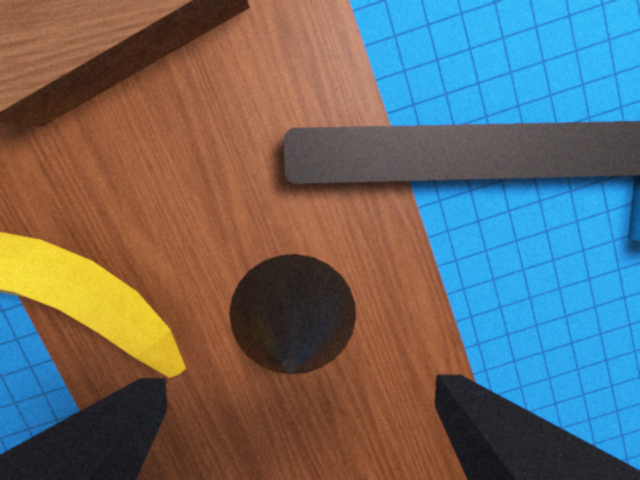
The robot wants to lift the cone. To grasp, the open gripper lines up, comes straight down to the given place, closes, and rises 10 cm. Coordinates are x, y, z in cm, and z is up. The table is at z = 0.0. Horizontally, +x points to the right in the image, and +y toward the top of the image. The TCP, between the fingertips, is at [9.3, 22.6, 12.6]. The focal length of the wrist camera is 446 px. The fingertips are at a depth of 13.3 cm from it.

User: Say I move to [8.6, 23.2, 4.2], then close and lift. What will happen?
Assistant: The fingers miss it, and close on air.
